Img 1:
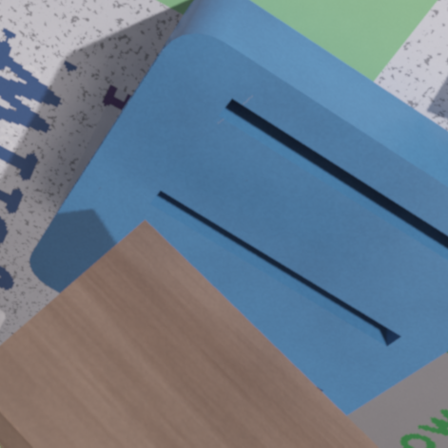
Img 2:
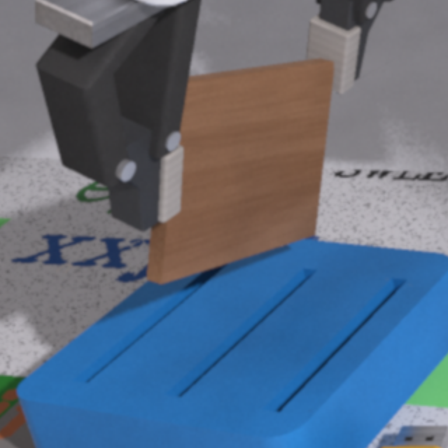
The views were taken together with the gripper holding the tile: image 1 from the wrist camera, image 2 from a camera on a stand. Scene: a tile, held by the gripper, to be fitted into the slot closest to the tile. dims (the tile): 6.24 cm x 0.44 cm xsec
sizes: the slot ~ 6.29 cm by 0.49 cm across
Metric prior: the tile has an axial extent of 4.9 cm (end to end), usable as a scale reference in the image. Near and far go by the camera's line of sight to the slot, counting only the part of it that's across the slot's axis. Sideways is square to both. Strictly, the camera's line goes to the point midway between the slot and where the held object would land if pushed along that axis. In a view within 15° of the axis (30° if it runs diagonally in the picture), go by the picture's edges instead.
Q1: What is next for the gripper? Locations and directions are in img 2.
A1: Tilt the tile's tail end 18 degrees left and 7 degrees closer to the camera, pivoting on its leading end. Twist it 3 degrees counterclockwise, as seen from its tail end. Move the tile 2.3 mm left and 1.4 mm closer to the camera. Then guide it straight in.
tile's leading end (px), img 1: [257, 341]
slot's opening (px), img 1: [277, 271]
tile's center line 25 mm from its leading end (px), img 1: [210, 434]
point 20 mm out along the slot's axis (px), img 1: [266, 348]
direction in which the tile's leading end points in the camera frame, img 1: [0.36, -0.22, 0.91]
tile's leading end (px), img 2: [237, 256]
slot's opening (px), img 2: [246, 328]
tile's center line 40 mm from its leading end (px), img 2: [252, 104]
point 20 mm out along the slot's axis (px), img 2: [228, 261]
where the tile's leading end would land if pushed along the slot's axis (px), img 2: [254, 323]
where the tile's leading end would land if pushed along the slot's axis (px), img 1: [270, 263]
